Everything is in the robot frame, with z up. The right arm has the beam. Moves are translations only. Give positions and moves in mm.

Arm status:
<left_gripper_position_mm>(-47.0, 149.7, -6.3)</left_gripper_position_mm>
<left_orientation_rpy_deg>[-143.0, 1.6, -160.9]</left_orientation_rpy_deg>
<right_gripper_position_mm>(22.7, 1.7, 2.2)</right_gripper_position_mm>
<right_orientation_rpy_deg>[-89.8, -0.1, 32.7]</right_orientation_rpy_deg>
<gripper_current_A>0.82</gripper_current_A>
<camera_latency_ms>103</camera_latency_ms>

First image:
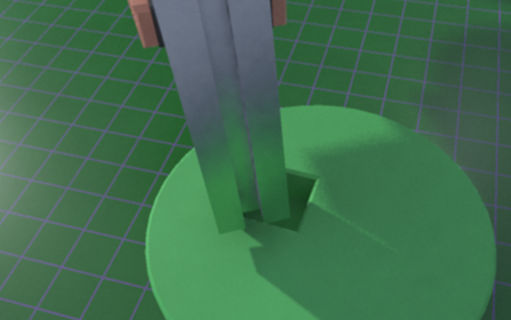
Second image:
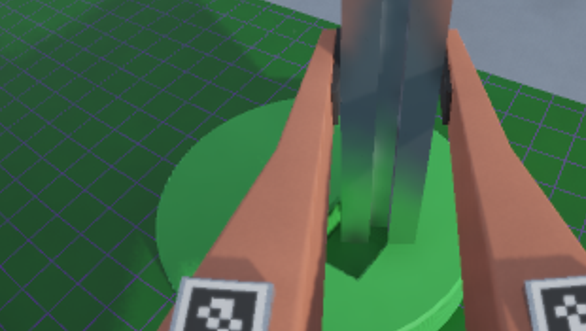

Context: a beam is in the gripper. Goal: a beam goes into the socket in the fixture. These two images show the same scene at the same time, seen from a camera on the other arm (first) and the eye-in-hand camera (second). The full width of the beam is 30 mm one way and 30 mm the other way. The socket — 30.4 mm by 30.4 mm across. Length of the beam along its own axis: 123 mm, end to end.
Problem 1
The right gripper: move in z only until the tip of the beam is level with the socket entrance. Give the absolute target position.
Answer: (22.7, 1.7, -6.4)

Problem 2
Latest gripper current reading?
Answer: 0.82 A
